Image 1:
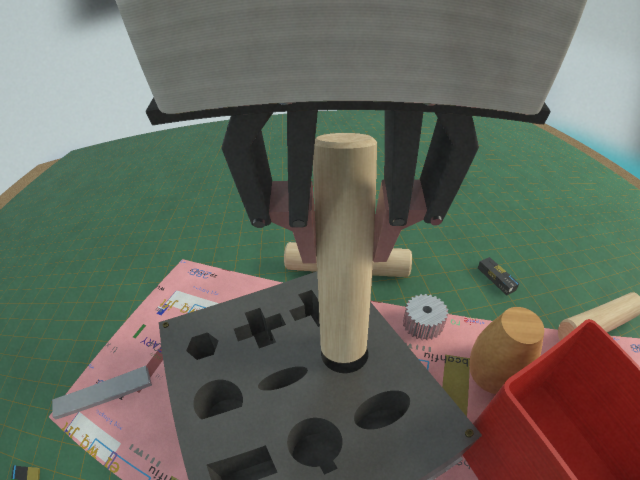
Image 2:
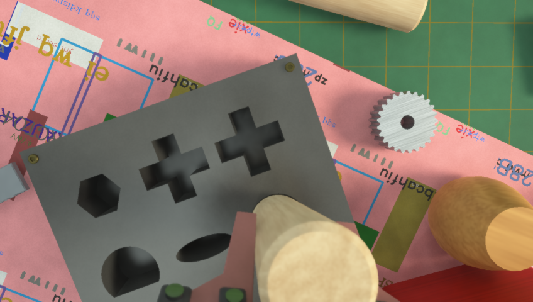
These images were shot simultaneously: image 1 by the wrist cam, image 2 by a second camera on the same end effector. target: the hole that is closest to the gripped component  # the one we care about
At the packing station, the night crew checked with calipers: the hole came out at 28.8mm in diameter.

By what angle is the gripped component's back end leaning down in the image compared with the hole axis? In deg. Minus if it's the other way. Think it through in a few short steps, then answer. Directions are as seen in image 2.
Tip at [277, 221]
50 mm back along its center line: [287, 236]
If it were straight, that would be at [285, 254]
The difference has a component of 17.0 px up in the image
At about 2.53 px/mm, that's 17.0 / 2.53 = 6.7 mm
Its back end leans asin(6.7 / 50) = 8° that way, so its tip points down in the image
Answer: -8
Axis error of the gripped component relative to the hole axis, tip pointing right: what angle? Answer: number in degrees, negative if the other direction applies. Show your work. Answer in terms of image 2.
Tip at [277, 221]
50 mm back along its center line: [287, 236]
If it were straight, that would be at [285, 254]
The difference has a component of 2.1 px right
At about 2.58 px/mm, that's 2.1 / 2.58 = 0.8 mm
Its back end leans asin(0.8 / 50) = 1° that way, so its tip points left
Answer: -1
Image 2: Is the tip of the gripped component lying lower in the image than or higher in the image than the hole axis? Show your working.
Tip at [277, 221], hole at [278, 221]
Gap along the axis ≈ 4.7 mm
Pushed straight in, it lands at [277, 219]
Its miss has a component of 1.6 px up in the image
Scale that way ≈ 1.91 px/mm
Offset = 1.6 / 1.91 = 0.8 mm
Answer: Higher
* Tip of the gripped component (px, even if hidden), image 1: [343, 348]
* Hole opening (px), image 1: [344, 353]
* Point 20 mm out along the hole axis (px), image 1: [345, 333]
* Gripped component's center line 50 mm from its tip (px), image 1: [344, 279]
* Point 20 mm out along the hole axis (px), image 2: [281, 231]
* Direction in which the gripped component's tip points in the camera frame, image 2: [-0.06, 0.05, 1.00]
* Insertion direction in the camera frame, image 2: [-0.04, -0.09, 1.00]
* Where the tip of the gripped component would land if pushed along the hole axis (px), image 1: [343, 352]
